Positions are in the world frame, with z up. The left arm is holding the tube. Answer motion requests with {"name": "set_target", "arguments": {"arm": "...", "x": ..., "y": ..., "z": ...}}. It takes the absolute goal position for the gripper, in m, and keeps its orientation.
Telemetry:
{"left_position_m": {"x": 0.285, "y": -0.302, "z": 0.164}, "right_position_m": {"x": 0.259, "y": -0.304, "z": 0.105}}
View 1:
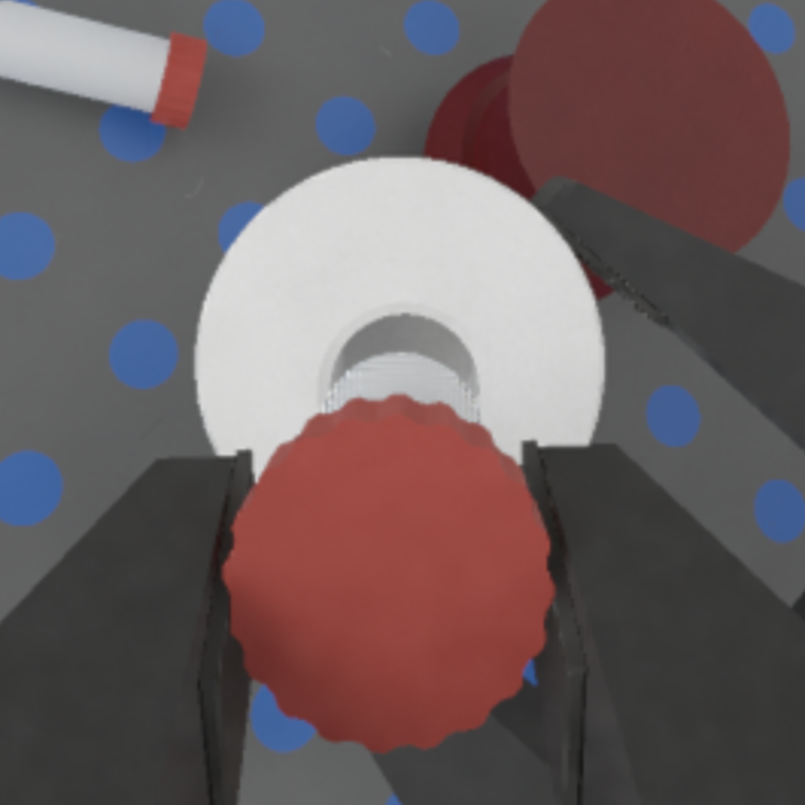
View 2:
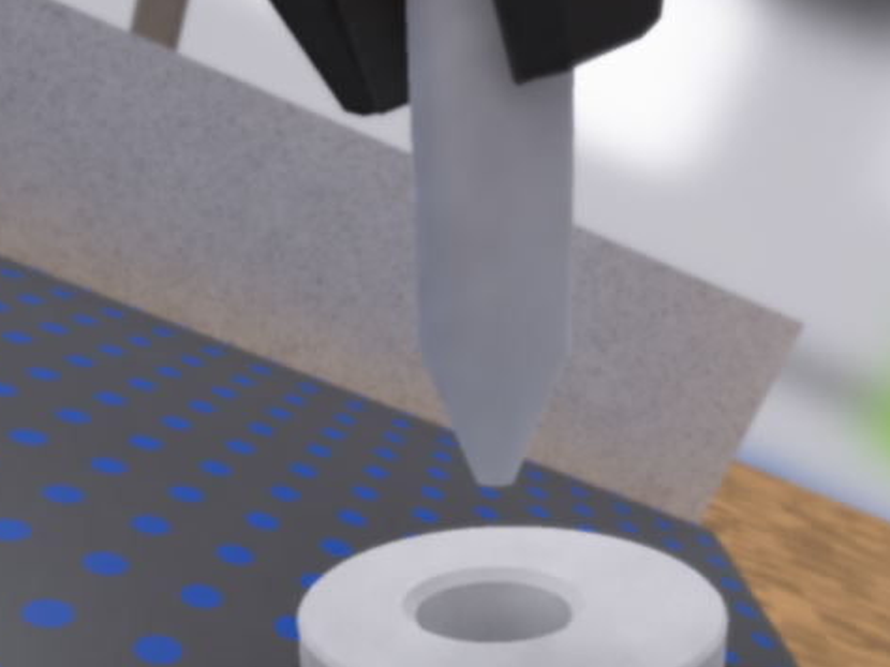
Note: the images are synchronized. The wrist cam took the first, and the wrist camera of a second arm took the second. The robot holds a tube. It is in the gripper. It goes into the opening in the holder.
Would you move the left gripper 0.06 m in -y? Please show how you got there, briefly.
Now at {"x": 0.285, "y": -0.302, "z": 0.164}
Move by {"x": 0.000, "y": -0.060, "z": 0.000}
x: 0.285 + 0.000 = 0.285
y: -0.302 - 0.060 = -0.362
z: 0.164 + 0.000 = 0.164
Answer: {"name": "set_target", "arguments": {"arm": "left", "x": 0.285, "y": -0.362, "z": 0.164}}
